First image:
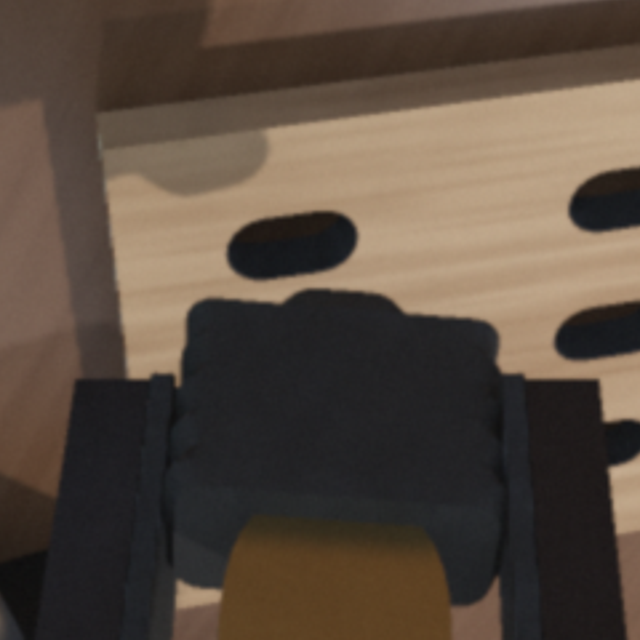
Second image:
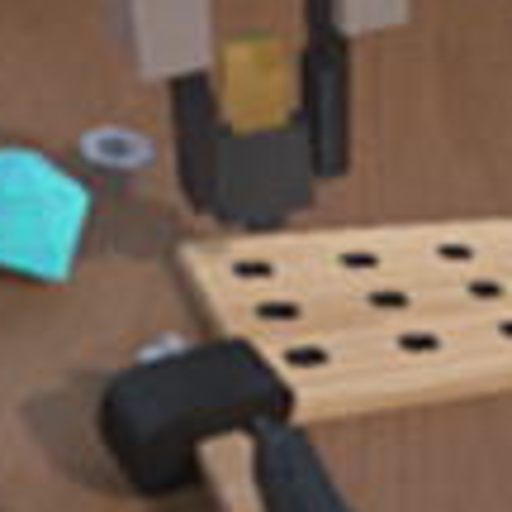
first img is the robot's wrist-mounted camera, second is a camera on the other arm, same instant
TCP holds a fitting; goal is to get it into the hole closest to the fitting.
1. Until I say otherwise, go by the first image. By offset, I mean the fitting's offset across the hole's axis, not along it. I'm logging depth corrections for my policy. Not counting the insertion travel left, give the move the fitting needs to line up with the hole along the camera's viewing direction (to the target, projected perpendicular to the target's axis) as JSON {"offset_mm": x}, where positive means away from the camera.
{"offset_mm": 0.9}

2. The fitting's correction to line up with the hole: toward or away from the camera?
Away

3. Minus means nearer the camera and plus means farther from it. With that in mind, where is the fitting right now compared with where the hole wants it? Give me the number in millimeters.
-0.9 mm

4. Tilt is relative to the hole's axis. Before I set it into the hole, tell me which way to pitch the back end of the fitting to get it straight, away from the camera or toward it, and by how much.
Away from the camera by 11°

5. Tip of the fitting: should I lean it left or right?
Left.

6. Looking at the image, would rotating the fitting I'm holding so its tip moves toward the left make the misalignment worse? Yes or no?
No

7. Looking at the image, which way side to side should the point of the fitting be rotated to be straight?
Left

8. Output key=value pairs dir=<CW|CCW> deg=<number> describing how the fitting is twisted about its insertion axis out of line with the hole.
dir=CW deg=6

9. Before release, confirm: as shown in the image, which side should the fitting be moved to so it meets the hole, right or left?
Left

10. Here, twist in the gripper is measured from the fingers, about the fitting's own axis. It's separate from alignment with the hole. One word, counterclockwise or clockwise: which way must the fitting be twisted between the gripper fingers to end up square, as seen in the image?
counterclockwise

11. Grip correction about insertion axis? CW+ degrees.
-6°
